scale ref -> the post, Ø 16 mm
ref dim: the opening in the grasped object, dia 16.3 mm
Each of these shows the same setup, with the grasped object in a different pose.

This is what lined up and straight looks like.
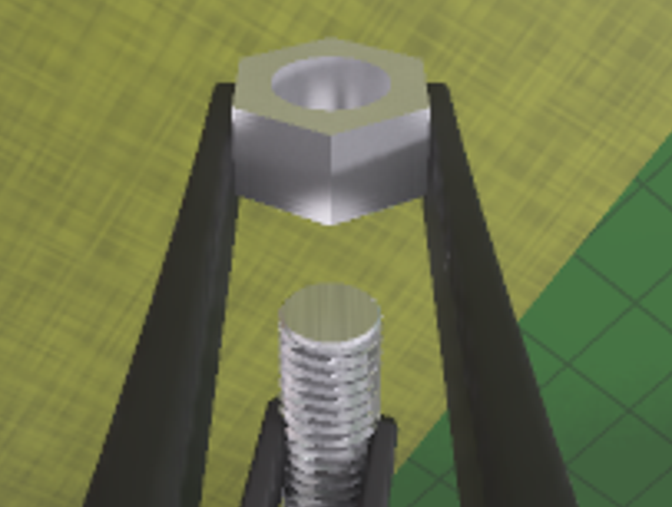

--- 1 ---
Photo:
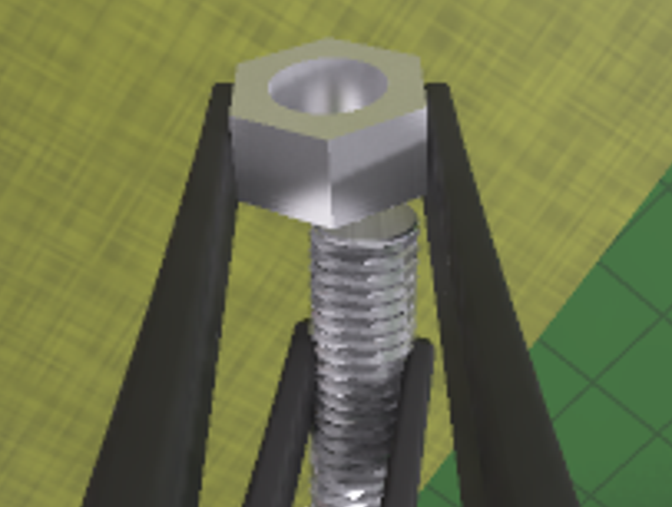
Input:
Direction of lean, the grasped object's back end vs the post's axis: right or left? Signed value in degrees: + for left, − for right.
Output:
3

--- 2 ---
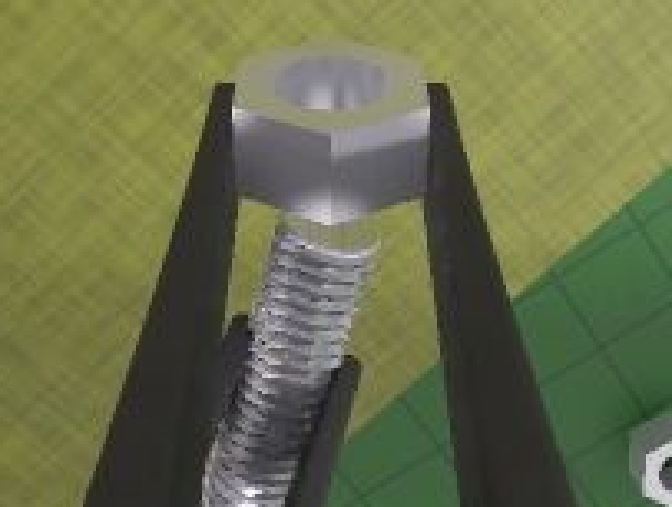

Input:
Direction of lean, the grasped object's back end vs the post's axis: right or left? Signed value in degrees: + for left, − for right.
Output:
14

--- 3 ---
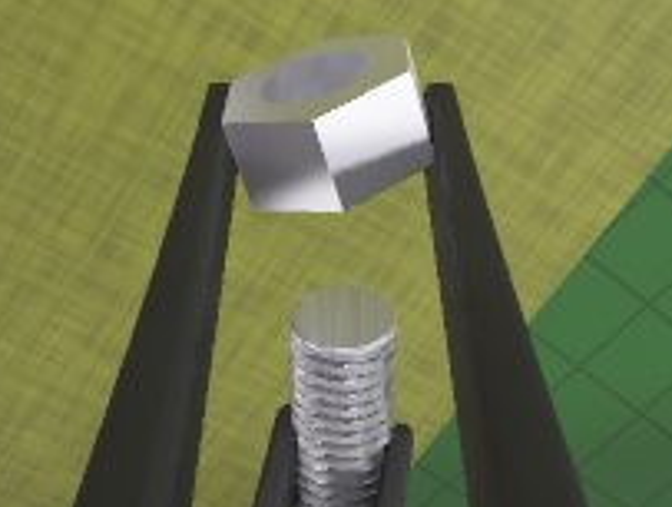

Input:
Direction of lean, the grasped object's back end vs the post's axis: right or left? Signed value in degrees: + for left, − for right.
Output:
17

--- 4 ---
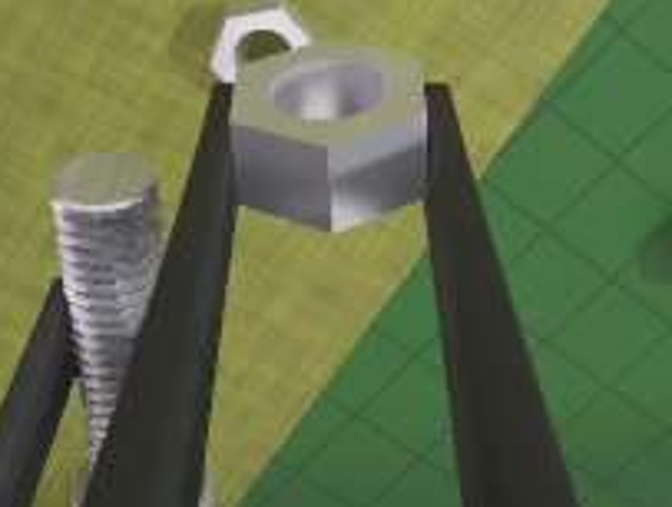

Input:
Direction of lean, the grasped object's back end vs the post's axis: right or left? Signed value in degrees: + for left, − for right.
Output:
3

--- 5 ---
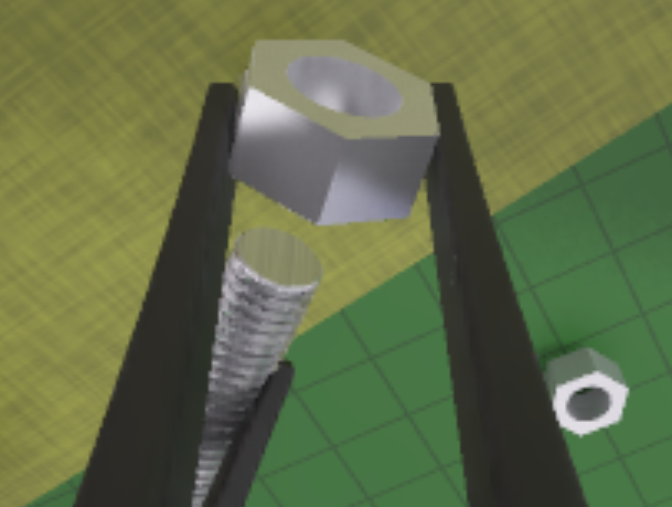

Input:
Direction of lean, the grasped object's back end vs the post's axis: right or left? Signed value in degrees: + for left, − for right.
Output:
6
